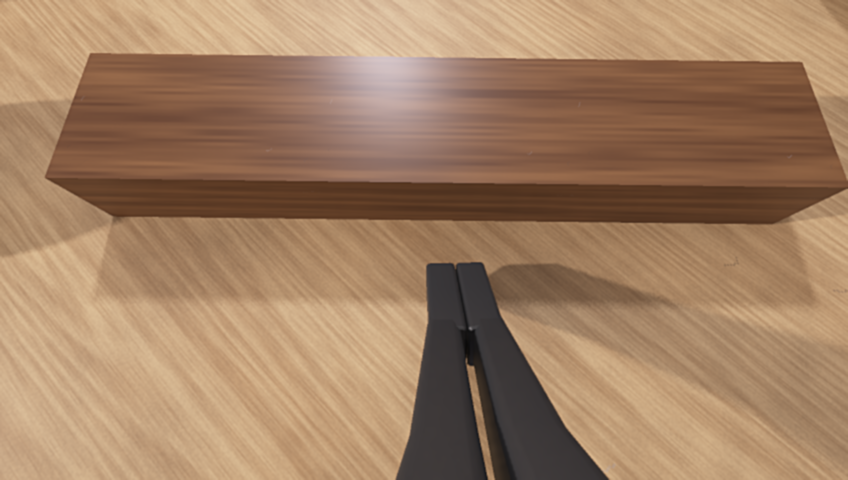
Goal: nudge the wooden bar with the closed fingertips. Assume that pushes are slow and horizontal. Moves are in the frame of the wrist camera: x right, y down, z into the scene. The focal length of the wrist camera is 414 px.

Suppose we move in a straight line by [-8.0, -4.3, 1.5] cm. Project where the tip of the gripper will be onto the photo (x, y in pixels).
[200, 140]

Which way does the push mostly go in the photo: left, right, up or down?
left

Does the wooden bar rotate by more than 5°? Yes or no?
Yes

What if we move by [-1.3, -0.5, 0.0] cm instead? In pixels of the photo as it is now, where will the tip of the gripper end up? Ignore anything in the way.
[408, 261]
